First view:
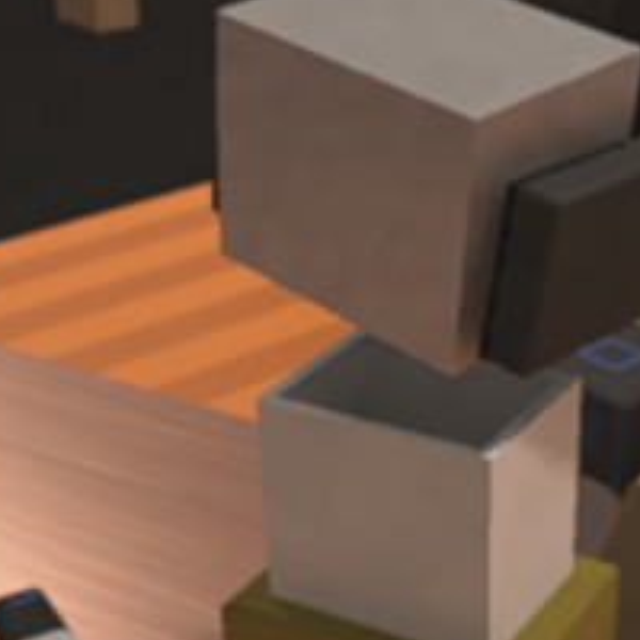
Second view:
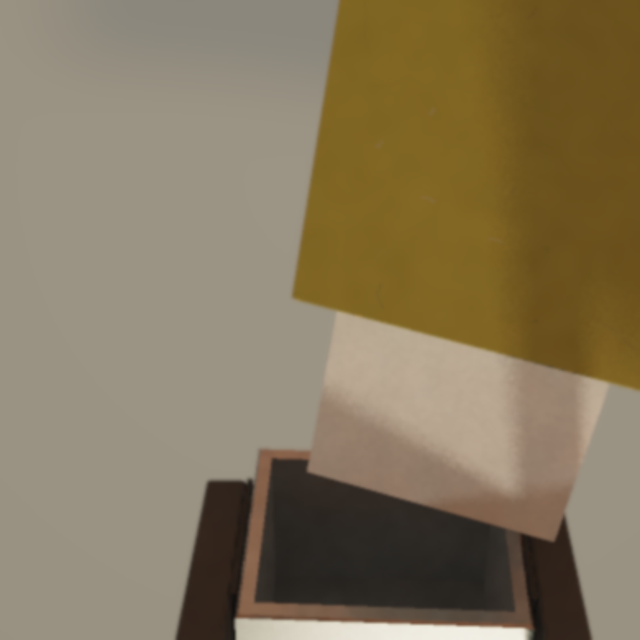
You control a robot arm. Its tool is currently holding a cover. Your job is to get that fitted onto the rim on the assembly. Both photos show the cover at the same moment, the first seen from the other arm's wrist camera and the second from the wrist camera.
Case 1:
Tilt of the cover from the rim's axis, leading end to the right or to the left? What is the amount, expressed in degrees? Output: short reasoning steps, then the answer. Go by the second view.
Leading end at (384, 529)
10 mm back along its center line: (381, 589)
If it were straight, that would be at (369, 591)
The difference has a component of 11.4 px to the right
At about 8.82 px/mm, that's 11.4 / 8.82 = 1.3 mm
Its back end leans asin(1.3 / 10) = 7° that way, so its leading end points to the left
Answer: left, 7°

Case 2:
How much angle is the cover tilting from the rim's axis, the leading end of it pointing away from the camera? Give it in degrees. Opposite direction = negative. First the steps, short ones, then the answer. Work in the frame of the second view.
Leading end at (384, 529)
10 mm back along its center line: (381, 589)
If it were straight, that would be at (369, 591)
The difference has a component of 4.5 px further from the camera
At about 7.06 px/mm, that's 4.5 / 7.06 = 0.6 mm
Its back end leans asin(0.6 / 10) = 3° that way, so its leading end points nearer to the camera
Answer: -3

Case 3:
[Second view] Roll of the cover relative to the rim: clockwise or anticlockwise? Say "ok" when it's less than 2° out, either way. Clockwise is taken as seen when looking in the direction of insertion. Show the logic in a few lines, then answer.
Across its leading end, its midline runs from (247, 524) to (521, 533)
Matched to the rim, that would run from (253, 504) to (521, 555)
So it's rolled about 11° clockwise
Answer: clockwise

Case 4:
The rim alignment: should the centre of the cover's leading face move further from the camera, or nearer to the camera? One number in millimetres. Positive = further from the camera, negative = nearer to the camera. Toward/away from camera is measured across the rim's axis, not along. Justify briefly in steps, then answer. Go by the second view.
The second view: leading end at (384, 529), rim at (442, 443)
The first view: leading end at (411, 273), rim at (419, 387)
Let g be the gap along the axis, d the offset away from the second view's camera, and s the offset to the right in the second view
s ≈ -3.8 mm
In the second view it looks 10.5 mm out along the axis: 0.75 g - 0.66 d - 0.01 s = 10.5
In the first view it looks -0.6 mm across the axis (right is positive): -0.49 d + 0.87 s = -0.6
Solving: g = 9.1 mm, d = -5.5 mm
Answer: 5.5
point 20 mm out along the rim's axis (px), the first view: (416, 189)
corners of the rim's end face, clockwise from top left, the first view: (255, 397), (358, 326), (581, 376), (491, 459)
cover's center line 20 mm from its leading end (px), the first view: (426, 77)
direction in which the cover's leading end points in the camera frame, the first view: [-0.06, 0.77, 0.63]
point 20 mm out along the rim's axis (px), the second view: (408, 569)
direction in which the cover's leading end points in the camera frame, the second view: [0.01, -0.86, -0.51]
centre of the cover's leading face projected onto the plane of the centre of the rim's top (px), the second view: (399, 468)
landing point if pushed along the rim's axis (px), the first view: (413, 358)

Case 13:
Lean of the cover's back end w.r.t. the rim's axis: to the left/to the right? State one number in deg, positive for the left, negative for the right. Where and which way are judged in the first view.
-5
